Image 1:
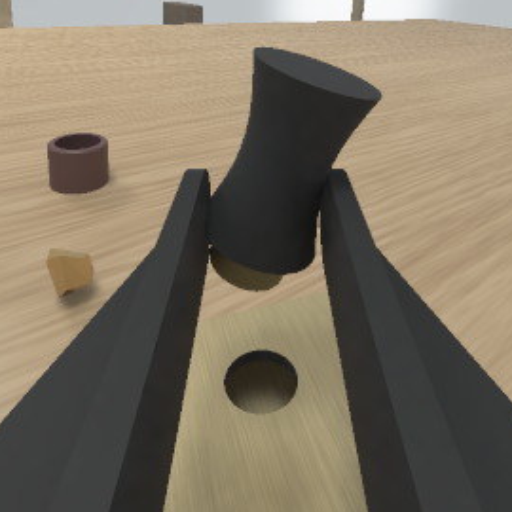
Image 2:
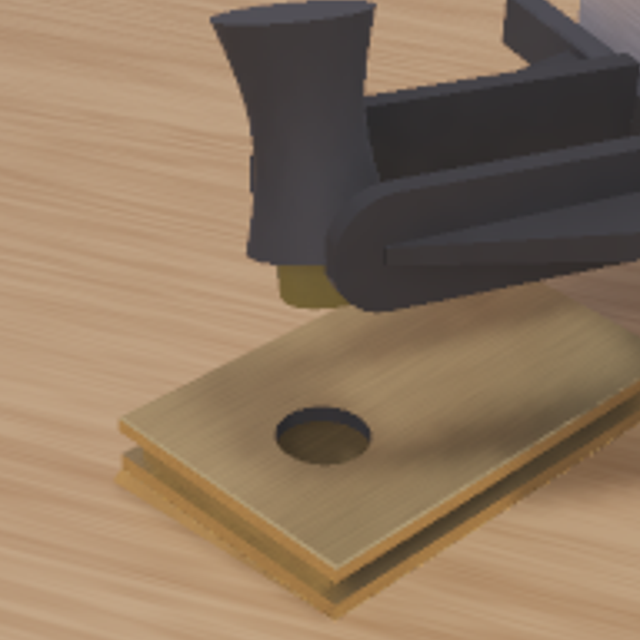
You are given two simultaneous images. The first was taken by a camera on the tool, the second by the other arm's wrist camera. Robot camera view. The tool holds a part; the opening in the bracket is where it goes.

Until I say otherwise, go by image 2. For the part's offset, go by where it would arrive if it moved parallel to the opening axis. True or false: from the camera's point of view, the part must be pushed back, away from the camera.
True
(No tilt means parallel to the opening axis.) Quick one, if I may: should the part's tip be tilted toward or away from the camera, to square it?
Away
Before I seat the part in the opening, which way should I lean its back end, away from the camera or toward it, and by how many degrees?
Toward the camera, by 17.7 degrees.
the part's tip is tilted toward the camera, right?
yes
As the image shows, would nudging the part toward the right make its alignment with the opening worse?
Yes
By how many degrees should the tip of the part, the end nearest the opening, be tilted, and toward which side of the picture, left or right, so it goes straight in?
8.2° to the left
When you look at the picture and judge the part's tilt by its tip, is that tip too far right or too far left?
The tip is too far right.
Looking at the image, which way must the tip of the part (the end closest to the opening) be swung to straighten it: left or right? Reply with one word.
left
